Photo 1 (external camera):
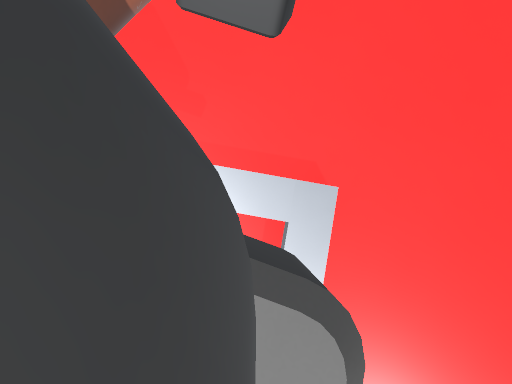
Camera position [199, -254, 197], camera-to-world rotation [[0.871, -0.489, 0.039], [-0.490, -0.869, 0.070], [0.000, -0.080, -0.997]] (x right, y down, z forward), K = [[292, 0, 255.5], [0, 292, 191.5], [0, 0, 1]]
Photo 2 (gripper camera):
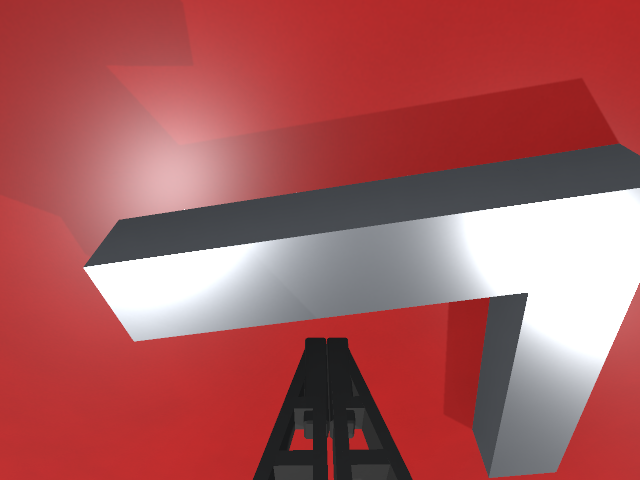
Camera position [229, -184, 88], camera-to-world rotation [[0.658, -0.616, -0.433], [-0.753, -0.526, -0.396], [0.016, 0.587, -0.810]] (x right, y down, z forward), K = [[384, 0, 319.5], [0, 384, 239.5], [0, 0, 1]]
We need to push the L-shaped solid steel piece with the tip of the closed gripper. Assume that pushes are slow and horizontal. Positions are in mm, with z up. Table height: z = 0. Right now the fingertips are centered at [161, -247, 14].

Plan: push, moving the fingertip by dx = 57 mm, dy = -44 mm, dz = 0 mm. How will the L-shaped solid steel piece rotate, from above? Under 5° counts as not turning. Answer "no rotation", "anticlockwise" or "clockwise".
no rotation

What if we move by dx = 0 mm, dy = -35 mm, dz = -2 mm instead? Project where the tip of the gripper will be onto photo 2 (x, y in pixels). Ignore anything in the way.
[404, 384]
